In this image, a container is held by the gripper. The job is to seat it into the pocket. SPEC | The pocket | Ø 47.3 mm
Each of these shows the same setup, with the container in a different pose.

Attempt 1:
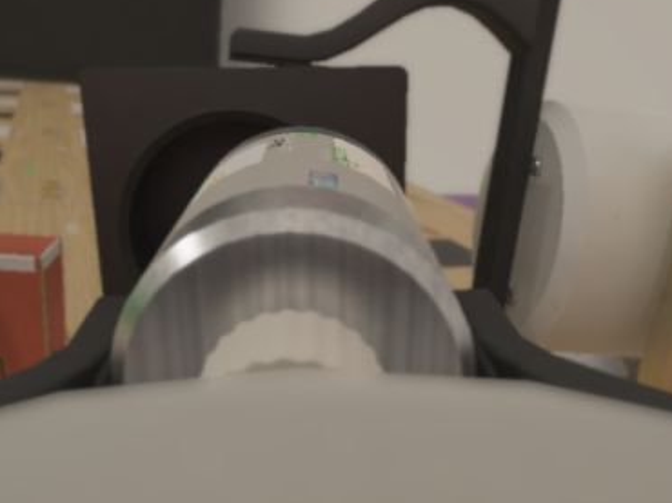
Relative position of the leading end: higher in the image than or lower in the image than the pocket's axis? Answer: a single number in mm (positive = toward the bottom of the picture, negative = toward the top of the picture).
-1
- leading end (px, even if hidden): (302, 235)
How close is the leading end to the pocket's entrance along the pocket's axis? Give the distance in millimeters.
Hard to tell from nearly end-on: about 8 to 24 mm. A side view would help.

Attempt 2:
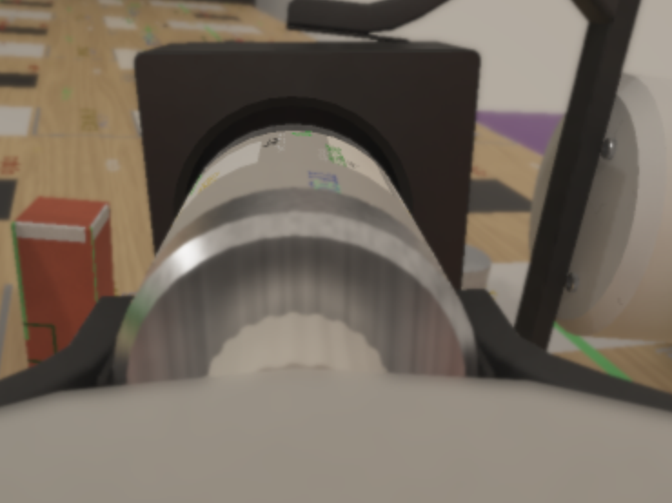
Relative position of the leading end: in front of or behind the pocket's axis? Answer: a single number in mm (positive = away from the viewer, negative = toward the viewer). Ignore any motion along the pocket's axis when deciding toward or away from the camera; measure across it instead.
0
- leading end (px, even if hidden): (294, 233)
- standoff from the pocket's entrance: 8 mm
